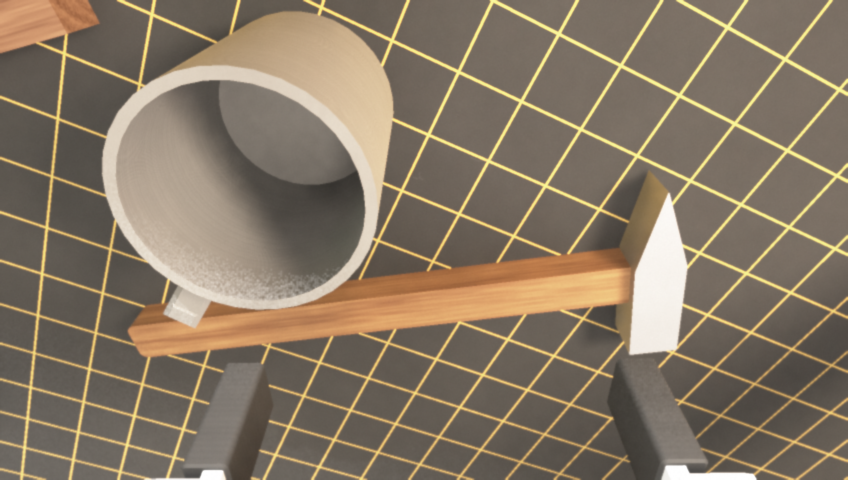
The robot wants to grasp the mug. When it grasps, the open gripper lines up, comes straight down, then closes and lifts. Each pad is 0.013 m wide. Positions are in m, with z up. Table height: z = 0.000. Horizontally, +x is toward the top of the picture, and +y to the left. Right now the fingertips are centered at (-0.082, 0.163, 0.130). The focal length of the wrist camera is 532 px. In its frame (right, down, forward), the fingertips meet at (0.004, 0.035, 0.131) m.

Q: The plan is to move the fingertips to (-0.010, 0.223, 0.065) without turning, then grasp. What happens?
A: A finger catches its edge, and pushes it aside.

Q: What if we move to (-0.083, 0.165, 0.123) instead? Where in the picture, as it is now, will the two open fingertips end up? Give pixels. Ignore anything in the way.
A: (267, 368) and (594, 364)

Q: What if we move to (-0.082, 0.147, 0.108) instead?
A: (344, 326) and (644, 322)
